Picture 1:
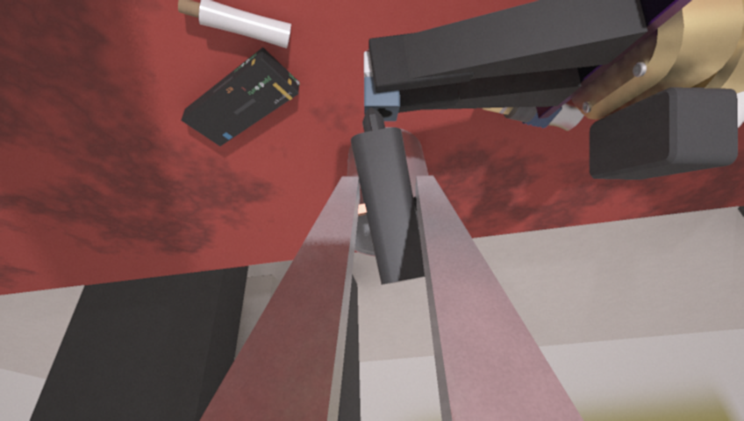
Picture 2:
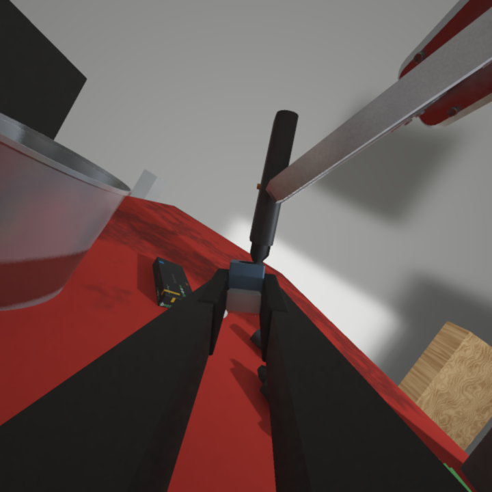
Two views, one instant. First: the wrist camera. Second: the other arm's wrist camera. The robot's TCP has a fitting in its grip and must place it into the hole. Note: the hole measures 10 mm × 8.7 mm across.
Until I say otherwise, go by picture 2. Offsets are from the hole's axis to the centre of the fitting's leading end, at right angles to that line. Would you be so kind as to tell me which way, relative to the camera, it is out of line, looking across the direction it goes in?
Away from the camera

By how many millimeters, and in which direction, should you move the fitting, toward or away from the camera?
4.2 mm toward the camera

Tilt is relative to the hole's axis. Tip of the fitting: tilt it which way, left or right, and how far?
5° to the right

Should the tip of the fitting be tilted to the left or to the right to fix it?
The tip should be tilted to the right.

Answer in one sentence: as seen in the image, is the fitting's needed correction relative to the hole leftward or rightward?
Its needed correction is leftward.

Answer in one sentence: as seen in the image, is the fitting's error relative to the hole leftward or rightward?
Its error is rightward.

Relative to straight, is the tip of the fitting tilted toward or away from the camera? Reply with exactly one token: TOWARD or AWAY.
AWAY

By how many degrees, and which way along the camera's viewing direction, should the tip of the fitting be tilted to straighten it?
10° toward the camera
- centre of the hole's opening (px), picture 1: [381, 113]
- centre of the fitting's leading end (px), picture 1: [371, 111]
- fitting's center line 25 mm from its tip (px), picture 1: [382, 171]
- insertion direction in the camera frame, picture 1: [0.00, -0.99, 0.14]
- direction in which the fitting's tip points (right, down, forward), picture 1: [-0.18, -0.96, 0.21]
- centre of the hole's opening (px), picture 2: [247, 262]
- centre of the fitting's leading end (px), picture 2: [256, 261]
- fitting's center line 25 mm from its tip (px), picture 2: [266, 212]
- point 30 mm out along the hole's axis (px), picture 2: [254, 201]
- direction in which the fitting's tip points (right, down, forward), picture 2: [-0.18, 0.96, 0.20]
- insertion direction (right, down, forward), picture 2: [-0.11, 0.99, 0.03]
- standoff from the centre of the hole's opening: 0.6 mm
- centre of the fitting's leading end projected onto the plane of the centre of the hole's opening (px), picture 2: [256, 262]
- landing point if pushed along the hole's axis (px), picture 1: [371, 109]

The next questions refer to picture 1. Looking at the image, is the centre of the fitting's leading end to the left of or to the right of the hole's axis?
left

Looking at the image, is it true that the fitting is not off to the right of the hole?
Yes
